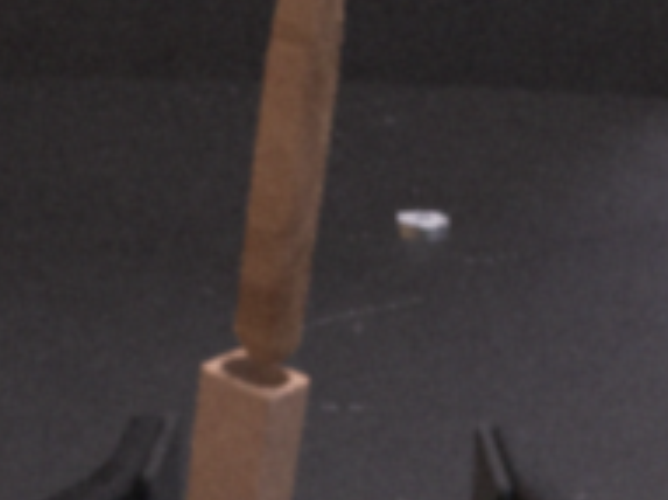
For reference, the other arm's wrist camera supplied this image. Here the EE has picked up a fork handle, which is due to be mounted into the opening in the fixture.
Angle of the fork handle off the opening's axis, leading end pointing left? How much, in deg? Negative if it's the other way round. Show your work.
Leading end at (264, 355)
50 mm back along its center line: (296, 107)
If it were straight, that would be at (298, 107)
The difference has a component of 1.9 px left
At about 5.51 px/mm, that's 1.9 / 5.51 = 0.3 mm
Its tail end leans asin(0.3 / 50) = 0° that way
So: 0

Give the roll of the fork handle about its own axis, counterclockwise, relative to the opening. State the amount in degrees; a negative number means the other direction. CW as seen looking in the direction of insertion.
-5

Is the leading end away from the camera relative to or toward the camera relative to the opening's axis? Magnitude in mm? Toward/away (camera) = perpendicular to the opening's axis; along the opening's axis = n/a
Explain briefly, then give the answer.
Leading end at (264, 355), opening at (255, 372)
Gap along the axis ≈ 1.7 mm
Pushed straight in, it lands at (263, 362)
Its miss has a component of 10.5 px away from the camera
Scale that way ≈ 2.19 px/mm
Offset = 10.5 / 2.19 = 4.8 mm
So: Away, 4.8 mm
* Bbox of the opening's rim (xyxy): [220, 356, 291, 388]
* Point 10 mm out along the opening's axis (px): (261, 325)
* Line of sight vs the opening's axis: 65°
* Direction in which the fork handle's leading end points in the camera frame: [-0.13, 0.91, 0.40]
